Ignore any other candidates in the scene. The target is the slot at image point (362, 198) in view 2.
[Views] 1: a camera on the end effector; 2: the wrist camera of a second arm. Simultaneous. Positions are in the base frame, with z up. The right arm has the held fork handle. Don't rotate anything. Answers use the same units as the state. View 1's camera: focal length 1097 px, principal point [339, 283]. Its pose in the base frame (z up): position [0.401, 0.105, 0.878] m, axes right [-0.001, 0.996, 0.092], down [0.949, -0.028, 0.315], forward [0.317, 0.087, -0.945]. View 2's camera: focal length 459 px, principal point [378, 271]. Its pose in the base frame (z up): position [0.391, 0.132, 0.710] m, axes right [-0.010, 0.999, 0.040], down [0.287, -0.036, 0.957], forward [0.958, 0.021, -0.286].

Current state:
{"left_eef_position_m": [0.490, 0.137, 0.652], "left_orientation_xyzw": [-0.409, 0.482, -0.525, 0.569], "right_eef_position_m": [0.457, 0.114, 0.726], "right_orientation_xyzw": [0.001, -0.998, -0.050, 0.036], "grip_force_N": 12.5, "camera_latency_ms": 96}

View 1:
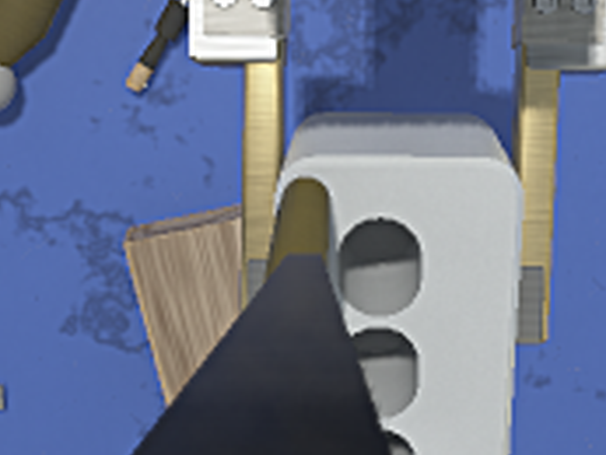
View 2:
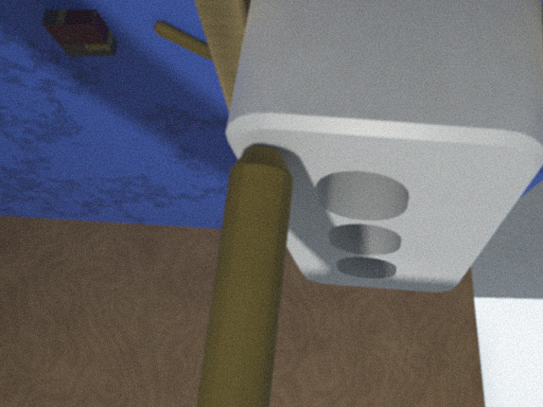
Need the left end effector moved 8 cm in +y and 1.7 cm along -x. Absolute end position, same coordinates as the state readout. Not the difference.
[0.473, 0.217, 0.652]

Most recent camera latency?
96 ms

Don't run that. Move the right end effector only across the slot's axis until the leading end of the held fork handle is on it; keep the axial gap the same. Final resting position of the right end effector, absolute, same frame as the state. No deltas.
[0.470, 0.129, 0.728]
